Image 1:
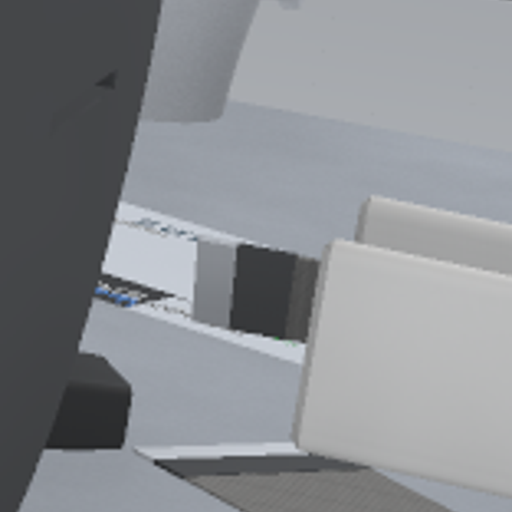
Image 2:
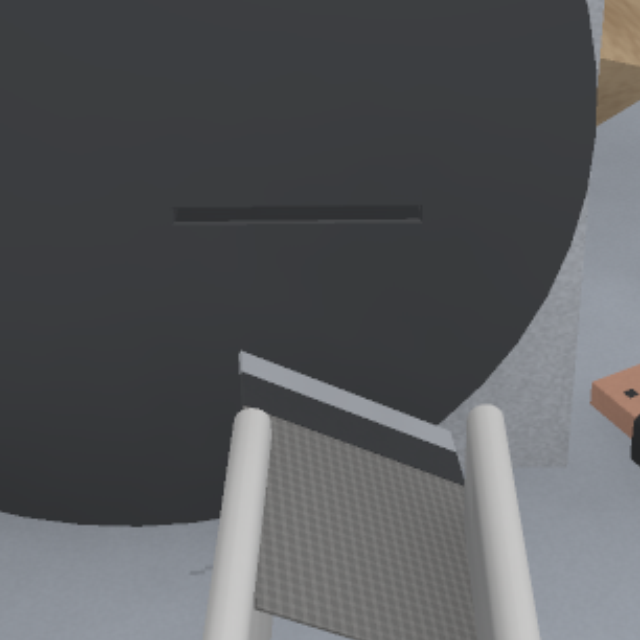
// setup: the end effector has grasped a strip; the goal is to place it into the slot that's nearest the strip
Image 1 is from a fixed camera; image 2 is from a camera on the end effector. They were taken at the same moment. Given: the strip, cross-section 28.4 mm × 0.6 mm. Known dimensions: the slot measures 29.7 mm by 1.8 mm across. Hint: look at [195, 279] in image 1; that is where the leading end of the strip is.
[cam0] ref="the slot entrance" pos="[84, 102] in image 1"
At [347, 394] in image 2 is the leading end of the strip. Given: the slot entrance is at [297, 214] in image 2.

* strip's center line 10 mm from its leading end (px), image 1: [290, 298]
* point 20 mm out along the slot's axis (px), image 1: [274, 142]
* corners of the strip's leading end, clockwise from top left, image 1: [198, 236], [192, 314], [191, 319], [197, 241]
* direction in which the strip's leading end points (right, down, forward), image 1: [-0.98, -0.18, 0.13]
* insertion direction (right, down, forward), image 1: [-0.95, -0.18, 0.25]
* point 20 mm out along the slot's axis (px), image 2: [288, 303]
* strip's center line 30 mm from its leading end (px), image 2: [382, 581]
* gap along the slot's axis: 13.3 mm
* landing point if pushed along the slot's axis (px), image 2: [348, 331]
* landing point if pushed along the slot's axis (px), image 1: [70, 251]
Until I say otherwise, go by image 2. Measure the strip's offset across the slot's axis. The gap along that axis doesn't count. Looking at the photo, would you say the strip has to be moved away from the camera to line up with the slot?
No
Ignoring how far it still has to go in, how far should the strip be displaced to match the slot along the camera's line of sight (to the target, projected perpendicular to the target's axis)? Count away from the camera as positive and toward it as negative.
-16.4 mm
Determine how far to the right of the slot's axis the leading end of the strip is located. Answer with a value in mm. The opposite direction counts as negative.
7.1
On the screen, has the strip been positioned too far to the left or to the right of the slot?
It has been positioned too far to the right.
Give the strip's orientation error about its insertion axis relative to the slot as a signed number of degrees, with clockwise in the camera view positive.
30°
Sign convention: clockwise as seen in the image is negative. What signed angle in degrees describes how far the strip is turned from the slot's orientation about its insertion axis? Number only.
-30
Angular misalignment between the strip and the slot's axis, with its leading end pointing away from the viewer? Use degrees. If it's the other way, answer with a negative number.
0
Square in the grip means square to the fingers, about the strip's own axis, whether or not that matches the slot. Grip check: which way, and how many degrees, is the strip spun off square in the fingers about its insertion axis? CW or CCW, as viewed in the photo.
CW 30°
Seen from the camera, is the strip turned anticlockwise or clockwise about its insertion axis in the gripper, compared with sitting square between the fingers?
Clockwise
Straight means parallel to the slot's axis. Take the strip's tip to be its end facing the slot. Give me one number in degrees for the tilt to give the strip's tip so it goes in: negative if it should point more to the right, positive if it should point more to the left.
-7°
